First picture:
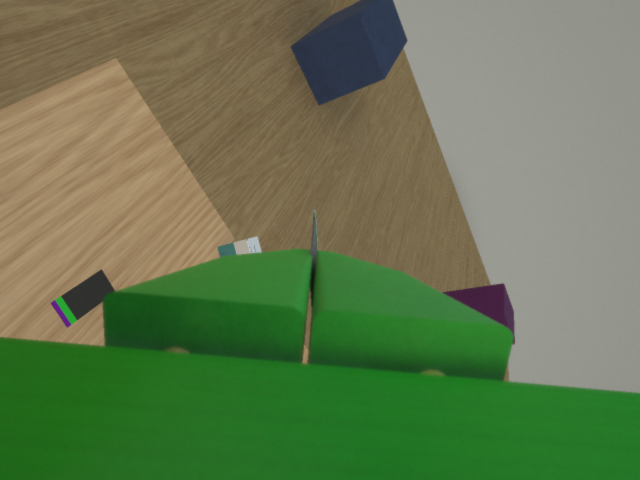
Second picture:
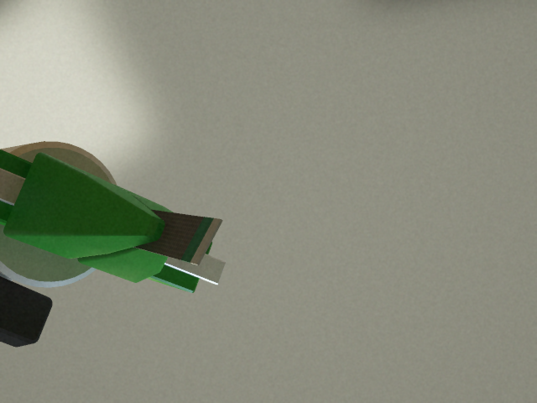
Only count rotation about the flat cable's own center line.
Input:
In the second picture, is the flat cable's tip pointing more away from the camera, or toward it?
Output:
toward
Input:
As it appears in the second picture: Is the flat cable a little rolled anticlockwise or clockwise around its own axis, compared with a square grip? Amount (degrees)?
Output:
8° clockwise
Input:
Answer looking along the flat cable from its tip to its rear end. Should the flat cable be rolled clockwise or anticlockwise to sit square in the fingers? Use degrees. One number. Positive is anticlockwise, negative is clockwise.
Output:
8
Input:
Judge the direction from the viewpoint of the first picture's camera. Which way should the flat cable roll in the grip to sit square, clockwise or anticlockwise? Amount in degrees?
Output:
8° clockwise
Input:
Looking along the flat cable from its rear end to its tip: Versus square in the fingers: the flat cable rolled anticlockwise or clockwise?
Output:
anticlockwise
